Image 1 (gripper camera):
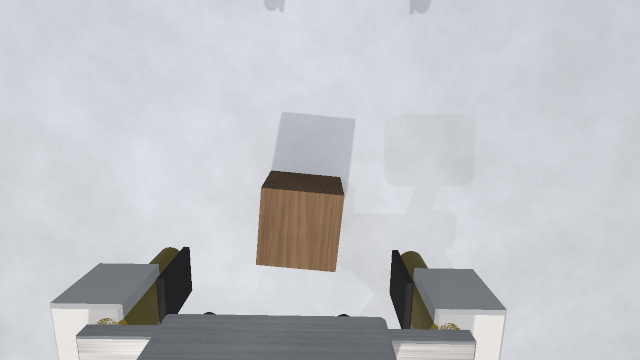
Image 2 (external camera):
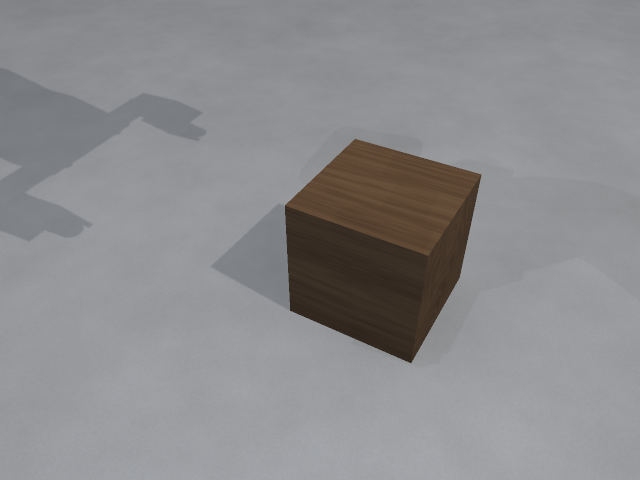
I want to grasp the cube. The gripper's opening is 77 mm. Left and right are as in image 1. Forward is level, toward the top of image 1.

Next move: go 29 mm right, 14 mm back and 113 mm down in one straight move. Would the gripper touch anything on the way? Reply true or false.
true
